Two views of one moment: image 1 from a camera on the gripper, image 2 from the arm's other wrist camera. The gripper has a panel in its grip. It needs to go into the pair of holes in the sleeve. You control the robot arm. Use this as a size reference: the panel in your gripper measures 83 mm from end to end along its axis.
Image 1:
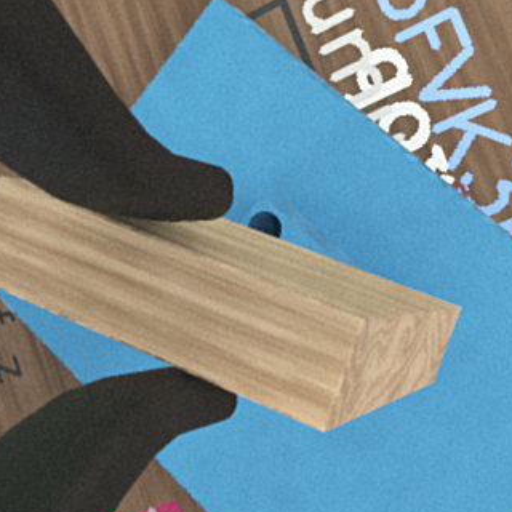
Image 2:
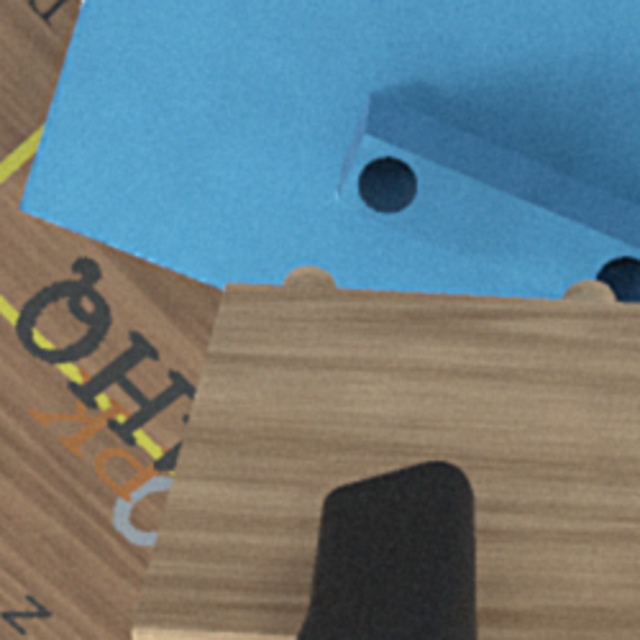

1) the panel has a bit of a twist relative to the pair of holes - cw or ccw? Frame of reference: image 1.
ccw
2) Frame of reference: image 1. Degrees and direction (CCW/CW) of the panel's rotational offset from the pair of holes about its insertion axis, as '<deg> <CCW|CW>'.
21 CCW
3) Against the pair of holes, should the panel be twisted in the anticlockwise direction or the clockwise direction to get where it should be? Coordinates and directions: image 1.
clockwise
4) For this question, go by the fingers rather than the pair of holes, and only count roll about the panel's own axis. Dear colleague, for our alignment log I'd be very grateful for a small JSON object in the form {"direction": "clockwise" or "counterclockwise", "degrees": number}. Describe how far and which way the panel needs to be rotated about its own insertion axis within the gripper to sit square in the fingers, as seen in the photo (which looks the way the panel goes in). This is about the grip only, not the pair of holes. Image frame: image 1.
{"direction": "counterclockwise", "degrees": 22}
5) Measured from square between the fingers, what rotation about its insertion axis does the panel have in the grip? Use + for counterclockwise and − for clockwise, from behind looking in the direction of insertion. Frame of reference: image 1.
-22°
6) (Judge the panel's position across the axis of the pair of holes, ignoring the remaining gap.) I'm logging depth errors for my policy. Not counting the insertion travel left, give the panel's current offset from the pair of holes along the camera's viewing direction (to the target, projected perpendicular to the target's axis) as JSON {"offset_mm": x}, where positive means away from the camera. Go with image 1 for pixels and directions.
{"offset_mm": -7.6}
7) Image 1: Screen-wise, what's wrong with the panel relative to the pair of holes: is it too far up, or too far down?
It's too far down on the screen.
